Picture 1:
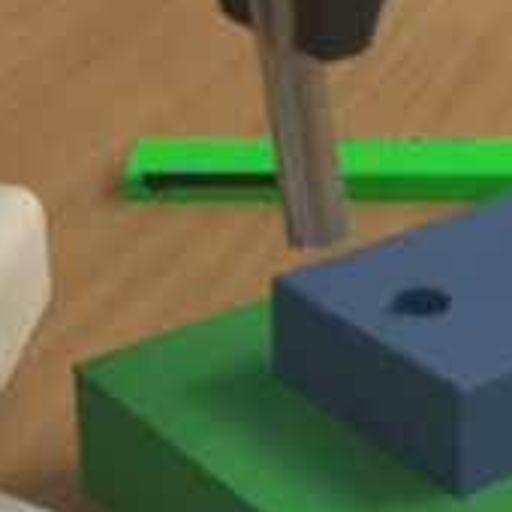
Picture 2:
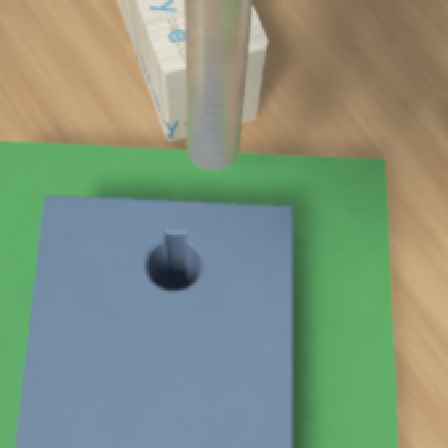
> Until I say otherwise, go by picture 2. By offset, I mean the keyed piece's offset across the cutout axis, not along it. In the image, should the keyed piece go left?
Yes
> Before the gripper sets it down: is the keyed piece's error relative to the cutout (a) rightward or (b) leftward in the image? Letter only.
a
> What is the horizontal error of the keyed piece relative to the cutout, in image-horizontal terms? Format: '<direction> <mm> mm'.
right 6 mm
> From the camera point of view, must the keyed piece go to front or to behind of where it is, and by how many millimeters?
To front, 12 mm
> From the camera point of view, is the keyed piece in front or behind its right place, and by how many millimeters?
Behind, 12 mm
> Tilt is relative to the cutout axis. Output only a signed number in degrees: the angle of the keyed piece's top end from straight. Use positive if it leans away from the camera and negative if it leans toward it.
8.3
